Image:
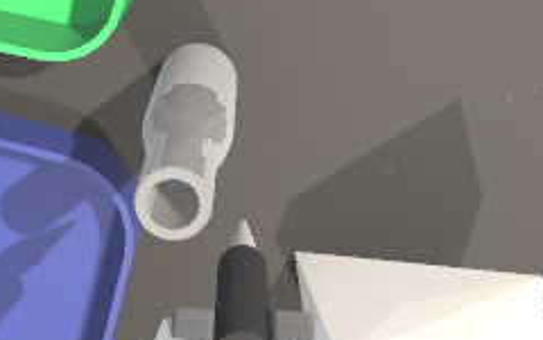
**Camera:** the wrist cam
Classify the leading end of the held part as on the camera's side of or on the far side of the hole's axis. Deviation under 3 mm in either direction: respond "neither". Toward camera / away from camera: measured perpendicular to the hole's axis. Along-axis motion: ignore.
neither
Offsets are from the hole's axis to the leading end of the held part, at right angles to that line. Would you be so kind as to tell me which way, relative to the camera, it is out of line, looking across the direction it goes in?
Away from the camera
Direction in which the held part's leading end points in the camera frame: [0.01, -0.24, 0.97]
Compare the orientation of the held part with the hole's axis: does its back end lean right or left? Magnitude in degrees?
0 deg
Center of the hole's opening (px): (172, 204)
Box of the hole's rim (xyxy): [146, 179, 199, 229]
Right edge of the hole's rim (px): (199, 207)
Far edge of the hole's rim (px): (170, 229)
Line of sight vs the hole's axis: 21 deg
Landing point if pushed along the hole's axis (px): (242, 219)
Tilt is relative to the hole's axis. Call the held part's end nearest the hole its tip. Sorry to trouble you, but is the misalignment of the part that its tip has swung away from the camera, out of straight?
Yes
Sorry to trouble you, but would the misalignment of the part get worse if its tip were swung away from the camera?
Yes
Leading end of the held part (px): (242, 222)
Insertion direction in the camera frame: [0.02, -0.29, 0.96]
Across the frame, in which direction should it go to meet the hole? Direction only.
left
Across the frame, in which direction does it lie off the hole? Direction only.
right
